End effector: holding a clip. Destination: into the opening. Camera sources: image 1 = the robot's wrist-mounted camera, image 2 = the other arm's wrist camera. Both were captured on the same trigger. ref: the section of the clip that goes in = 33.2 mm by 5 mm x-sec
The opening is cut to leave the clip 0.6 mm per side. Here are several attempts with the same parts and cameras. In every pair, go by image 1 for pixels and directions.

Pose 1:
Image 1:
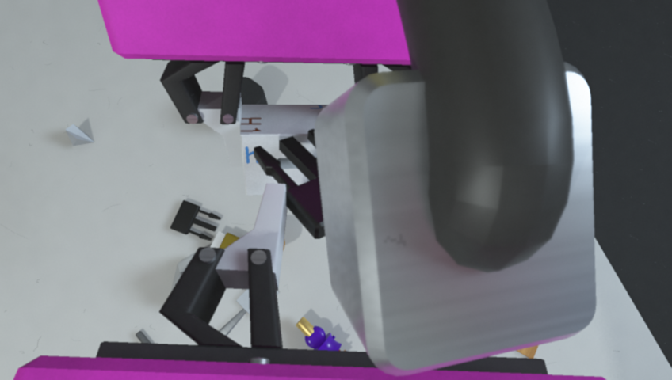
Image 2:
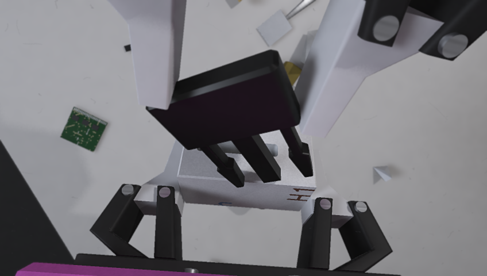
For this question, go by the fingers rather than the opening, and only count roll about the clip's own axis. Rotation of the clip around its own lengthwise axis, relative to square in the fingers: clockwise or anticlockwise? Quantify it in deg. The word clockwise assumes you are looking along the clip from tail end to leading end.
2.3° clockwise
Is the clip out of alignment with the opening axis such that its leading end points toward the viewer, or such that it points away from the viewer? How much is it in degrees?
9.5° toward
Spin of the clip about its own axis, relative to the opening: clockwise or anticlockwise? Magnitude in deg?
0.0°
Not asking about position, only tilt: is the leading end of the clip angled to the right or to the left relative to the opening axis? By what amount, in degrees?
27.0° left
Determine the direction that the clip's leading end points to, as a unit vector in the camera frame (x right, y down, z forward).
[-0.60, -0.58, 0.55]

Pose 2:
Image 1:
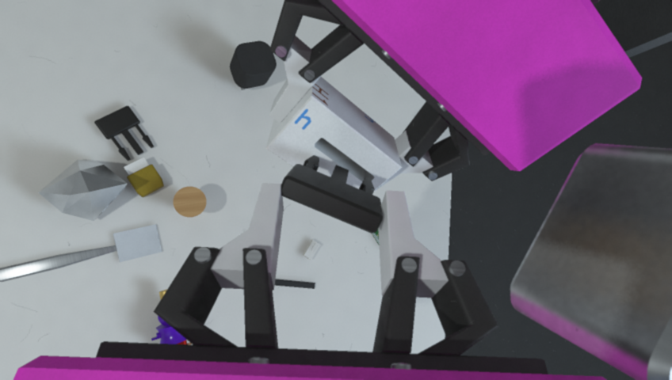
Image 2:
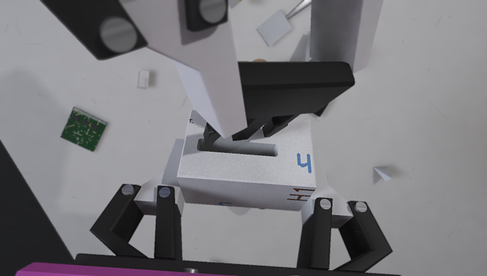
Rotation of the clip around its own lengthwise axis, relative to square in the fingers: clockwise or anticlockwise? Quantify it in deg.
18.4° clockwise
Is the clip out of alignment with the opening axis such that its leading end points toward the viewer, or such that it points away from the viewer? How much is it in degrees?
20.7° away
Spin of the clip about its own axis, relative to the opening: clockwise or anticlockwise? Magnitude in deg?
19.2° anticlockwise
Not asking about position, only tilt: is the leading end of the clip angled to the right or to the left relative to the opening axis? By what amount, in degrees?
4.0° right
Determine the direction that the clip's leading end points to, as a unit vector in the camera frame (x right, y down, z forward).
[0.08, -0.28, 0.96]
